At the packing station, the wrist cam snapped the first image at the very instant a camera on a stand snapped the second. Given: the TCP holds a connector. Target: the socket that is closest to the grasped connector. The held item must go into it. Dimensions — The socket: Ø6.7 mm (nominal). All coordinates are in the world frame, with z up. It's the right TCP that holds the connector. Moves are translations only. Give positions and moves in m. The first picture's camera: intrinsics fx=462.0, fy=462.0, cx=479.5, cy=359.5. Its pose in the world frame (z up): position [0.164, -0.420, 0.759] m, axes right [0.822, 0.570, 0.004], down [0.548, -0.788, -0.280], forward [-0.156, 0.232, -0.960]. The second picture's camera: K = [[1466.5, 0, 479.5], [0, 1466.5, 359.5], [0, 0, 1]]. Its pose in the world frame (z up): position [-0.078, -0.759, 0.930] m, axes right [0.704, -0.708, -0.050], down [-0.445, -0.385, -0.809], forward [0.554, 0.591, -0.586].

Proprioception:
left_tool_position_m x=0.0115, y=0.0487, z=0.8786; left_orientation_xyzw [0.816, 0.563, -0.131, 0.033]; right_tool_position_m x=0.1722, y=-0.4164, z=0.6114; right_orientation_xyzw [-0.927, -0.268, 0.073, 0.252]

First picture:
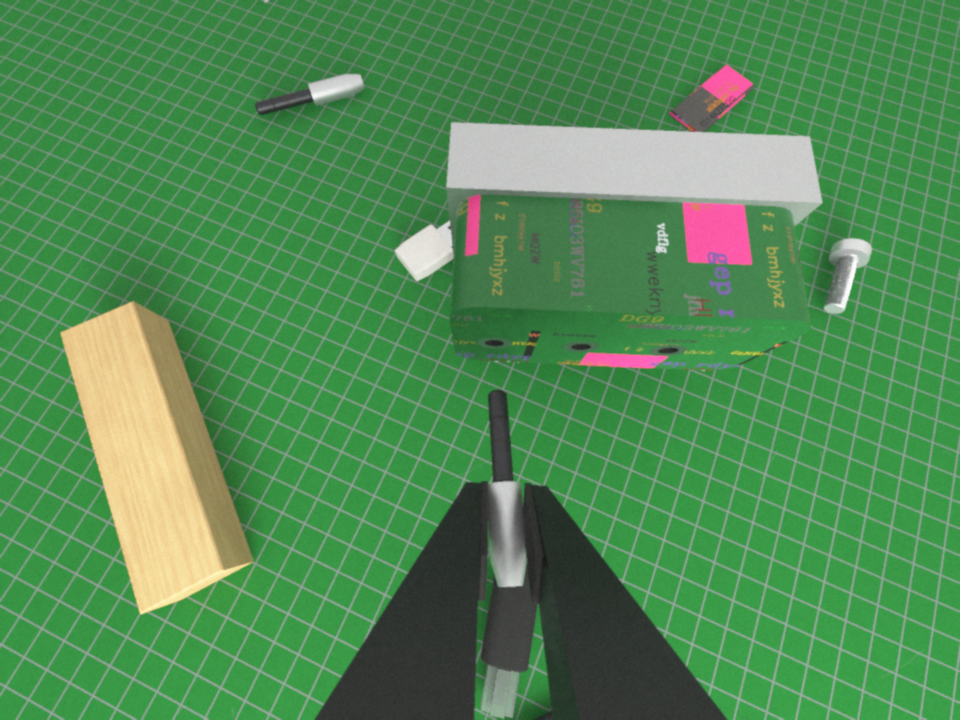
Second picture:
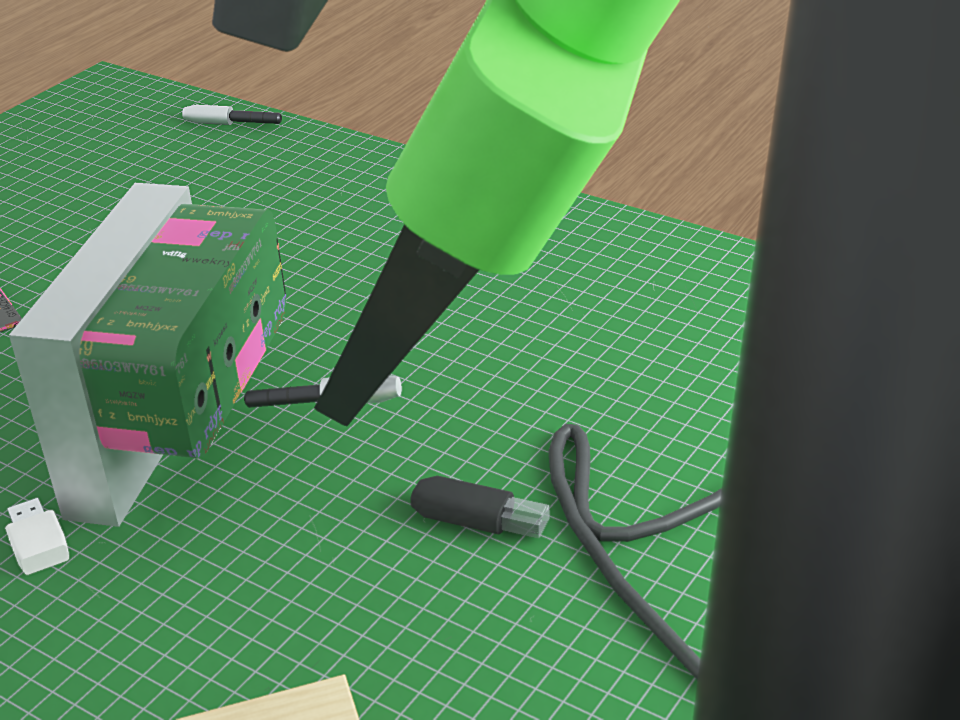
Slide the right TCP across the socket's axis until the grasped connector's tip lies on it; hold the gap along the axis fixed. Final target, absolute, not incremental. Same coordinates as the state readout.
x=0.1709, y=-0.4172, z=0.6109
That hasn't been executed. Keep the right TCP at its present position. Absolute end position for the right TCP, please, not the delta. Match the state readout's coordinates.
x=0.1722, y=-0.4164, z=0.6114
